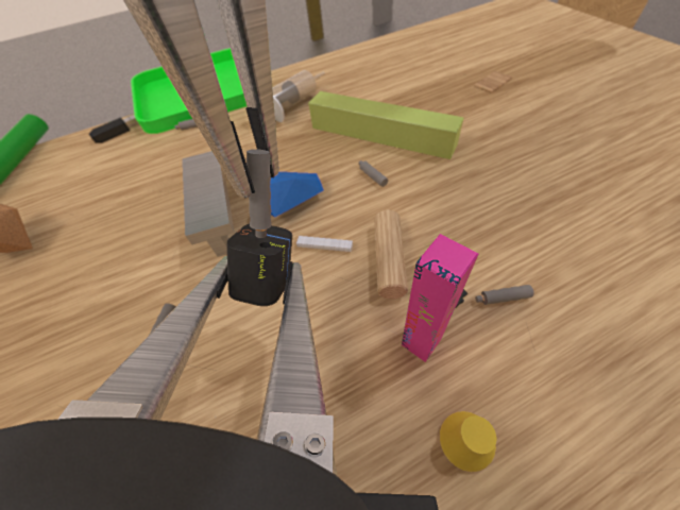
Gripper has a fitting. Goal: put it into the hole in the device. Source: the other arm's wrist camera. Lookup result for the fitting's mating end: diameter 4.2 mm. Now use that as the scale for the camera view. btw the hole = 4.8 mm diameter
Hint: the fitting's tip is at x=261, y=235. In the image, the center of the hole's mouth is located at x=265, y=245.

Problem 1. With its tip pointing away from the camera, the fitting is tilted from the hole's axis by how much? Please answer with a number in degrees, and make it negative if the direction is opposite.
-1
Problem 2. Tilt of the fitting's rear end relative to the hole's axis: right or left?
Left
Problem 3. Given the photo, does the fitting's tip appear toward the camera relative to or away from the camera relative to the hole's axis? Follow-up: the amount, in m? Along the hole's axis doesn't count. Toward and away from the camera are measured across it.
Toward, 0.0018 m
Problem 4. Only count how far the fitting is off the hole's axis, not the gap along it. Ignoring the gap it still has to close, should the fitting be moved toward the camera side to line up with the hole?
No
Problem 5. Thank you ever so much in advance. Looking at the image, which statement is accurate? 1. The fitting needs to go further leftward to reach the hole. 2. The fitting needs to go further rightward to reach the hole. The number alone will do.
2
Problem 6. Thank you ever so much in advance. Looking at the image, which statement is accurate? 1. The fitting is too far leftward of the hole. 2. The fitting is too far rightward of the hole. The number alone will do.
1
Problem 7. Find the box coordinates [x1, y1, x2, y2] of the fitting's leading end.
[255, 233, 266, 238]
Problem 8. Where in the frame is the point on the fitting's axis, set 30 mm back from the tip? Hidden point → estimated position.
x=258, y=159
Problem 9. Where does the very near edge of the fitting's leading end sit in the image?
x=261, y=238
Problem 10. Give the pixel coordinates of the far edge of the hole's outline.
x=265, y=242
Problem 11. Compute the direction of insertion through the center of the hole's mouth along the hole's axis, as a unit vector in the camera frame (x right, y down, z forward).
[-0.14, 0.86, 0.49]
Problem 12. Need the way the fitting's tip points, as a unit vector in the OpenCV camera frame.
[-0.09, 0.87, 0.49]
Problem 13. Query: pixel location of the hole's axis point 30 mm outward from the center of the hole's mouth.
x=267, y=173
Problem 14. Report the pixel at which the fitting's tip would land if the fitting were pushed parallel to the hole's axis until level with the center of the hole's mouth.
x=260, y=247
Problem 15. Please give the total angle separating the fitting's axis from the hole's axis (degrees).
3 deg
